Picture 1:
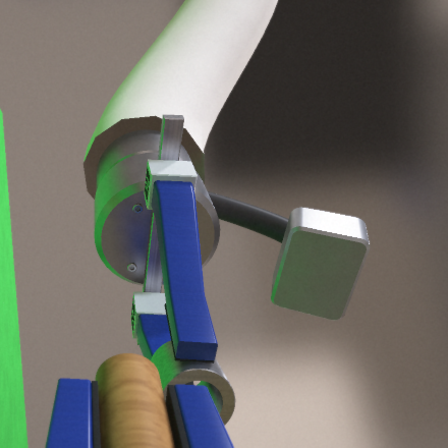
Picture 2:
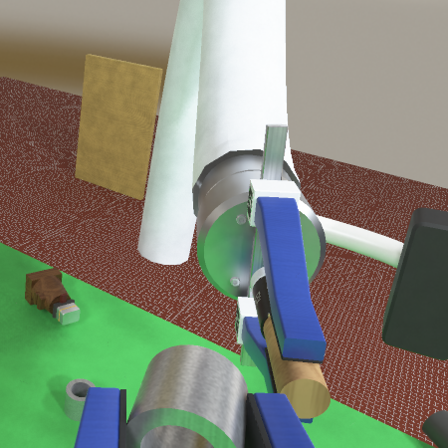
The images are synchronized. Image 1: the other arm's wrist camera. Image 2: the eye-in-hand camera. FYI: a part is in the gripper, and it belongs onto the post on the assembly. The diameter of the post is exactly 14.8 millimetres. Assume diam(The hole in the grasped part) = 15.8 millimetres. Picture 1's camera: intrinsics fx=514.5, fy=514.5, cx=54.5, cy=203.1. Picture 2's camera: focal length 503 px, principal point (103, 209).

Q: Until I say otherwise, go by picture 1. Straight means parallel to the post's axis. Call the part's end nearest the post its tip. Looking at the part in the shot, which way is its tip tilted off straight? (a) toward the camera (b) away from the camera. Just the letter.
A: a

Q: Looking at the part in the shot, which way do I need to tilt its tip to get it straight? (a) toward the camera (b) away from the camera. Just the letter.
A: b

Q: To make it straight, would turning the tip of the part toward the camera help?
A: No

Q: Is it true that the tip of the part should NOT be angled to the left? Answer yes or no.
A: no

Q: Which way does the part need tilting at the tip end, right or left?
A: Left

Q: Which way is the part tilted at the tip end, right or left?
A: Right

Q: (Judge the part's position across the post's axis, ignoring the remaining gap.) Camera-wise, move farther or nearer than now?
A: Nearer

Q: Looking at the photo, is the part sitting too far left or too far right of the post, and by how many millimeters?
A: Too far right, 16.5 mm

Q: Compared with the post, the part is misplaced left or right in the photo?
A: Right
